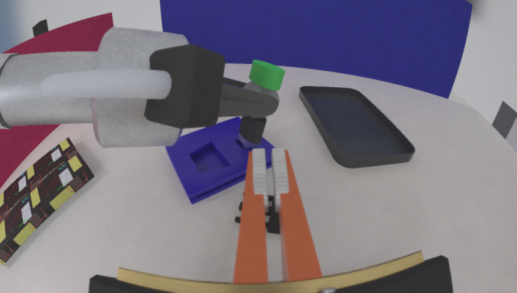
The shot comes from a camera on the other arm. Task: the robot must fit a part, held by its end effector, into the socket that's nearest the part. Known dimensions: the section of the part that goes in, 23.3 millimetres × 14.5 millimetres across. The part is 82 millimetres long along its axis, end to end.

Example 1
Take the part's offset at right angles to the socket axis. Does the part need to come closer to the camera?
No.
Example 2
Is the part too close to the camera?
Yes.
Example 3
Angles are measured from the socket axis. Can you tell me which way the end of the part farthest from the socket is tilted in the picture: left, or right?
Right
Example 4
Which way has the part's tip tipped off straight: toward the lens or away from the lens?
Toward the lens, by 6°.
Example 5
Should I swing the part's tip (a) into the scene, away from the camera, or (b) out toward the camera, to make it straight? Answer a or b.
a
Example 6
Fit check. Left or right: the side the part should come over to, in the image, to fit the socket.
Left
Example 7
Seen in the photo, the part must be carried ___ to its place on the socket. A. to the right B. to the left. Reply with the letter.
B
